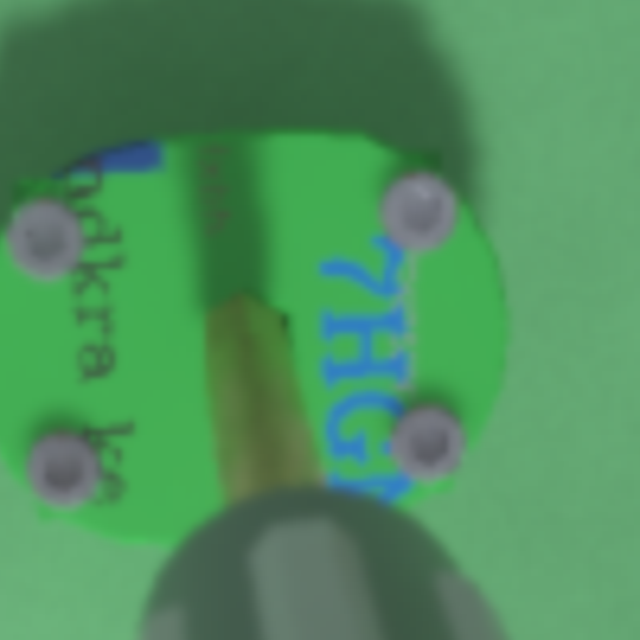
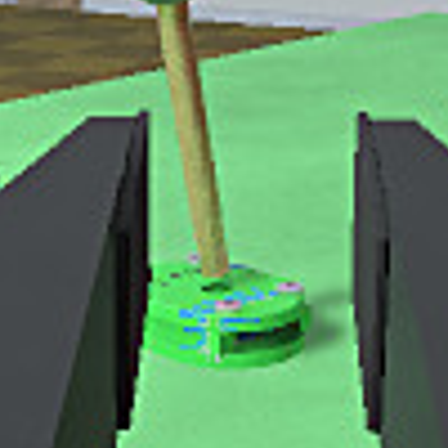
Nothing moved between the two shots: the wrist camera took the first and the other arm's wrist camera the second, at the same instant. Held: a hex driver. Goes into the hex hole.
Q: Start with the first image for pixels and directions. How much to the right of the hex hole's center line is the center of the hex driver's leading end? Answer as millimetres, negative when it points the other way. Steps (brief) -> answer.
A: Leading end at (241, 334), hex hole at (250, 340)
Gap along the axis ≈ 2.4 mm
Pushed straight in, it lands at (239, 332)
Its miss has a component of 11.3 px left
Scale that way ≈ 16.08 px/mm
Offset = 11.3 / 16.08 = 0.7 mm
Answer: -0.7
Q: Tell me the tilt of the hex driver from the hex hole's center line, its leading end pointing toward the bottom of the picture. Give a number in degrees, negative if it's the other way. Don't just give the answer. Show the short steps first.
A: Leading end at (241, 334)
30 mm back along its center line: (273, 486)
If it were straight, that would be at (275, 373)
The difference has a component of 114.3 px toward the bottom of the picture
At about 19.95 px/mm, that's 114.3 / 19.95 = 5.7 mm
Its tail end leans asin(5.7 / 30) = 11° that way, so its leading end points toward the top of the picture
Answer: -11
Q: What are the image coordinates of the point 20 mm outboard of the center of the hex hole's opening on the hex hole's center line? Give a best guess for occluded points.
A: (272, 364)
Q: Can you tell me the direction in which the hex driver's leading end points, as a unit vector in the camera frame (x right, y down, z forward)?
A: [-0.02, -0.45, 0.89]
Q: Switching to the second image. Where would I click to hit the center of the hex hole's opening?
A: (216, 287)
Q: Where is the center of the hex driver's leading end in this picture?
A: (215, 273)
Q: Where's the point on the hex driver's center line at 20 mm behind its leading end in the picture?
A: (198, 165)
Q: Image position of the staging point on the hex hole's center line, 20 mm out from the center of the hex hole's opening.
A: (216, 174)
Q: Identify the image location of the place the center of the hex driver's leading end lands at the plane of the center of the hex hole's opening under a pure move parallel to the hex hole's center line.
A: (215, 286)
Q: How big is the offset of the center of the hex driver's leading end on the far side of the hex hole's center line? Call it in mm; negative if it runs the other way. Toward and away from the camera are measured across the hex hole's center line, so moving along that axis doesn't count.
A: 0.9
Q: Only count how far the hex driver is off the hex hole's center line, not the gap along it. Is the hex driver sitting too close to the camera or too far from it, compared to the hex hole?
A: Too far
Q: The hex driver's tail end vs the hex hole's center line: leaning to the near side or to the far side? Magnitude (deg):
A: 7 deg to the near side
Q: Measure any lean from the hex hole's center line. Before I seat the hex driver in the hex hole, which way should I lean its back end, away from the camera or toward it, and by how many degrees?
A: Away from the camera, by 7 degrees.
